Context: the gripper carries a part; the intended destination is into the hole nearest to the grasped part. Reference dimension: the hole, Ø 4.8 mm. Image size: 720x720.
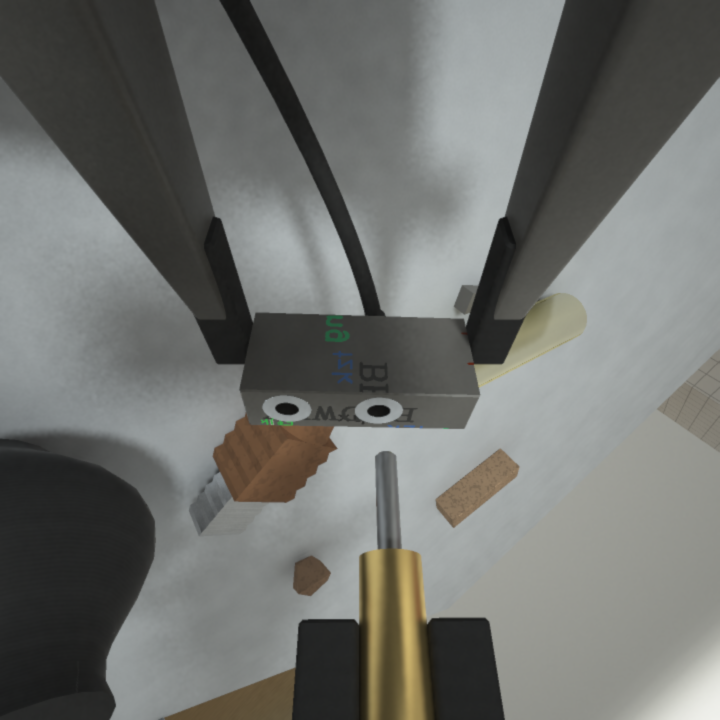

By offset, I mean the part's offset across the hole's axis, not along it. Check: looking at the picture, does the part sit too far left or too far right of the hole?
Too far right
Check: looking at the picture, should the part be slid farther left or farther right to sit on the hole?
Farther left
